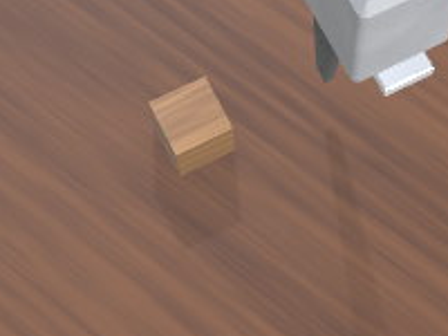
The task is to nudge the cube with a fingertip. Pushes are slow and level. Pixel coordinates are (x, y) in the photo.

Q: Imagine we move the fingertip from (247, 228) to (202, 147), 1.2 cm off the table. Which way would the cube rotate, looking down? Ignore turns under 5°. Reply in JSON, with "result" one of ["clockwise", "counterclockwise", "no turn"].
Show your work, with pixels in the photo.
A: In the photo, it goes mostly up.
The center of mass is at (192, 126).
The push's line passes through the center of mass.
Pushing up, through the center of mass, slides it with almost no turn.
Answer: {"result": "no turn"}
